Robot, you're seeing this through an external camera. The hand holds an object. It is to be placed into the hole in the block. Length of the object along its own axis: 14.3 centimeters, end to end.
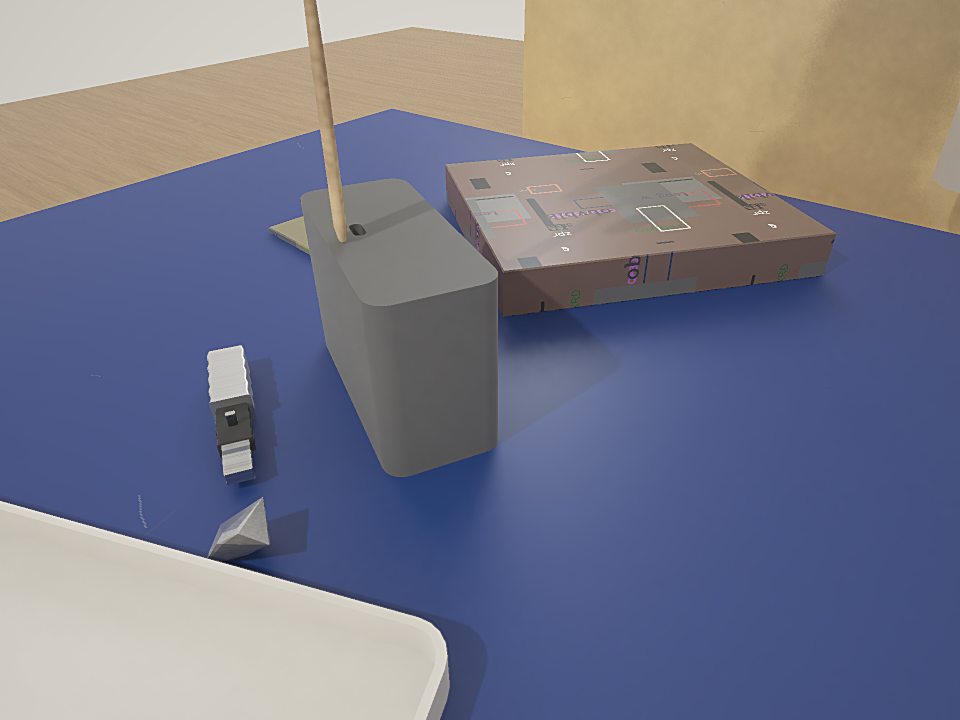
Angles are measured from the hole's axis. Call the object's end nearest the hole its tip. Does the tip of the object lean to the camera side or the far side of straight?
It leans to the camera side, by 5.4°.

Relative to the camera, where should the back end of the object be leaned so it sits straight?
Toward the camera

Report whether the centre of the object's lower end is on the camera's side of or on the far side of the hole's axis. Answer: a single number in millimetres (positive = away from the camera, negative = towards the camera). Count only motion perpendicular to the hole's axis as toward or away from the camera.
-7.6
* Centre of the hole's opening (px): (357, 229)
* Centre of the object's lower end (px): (342, 239)
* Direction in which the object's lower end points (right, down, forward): [0.03, 0.87, 0.49]

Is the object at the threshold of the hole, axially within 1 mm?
Yes
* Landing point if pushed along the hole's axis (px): (342, 240)
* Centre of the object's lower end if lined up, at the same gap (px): (357, 228)
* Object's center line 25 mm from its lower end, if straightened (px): (330, 163)
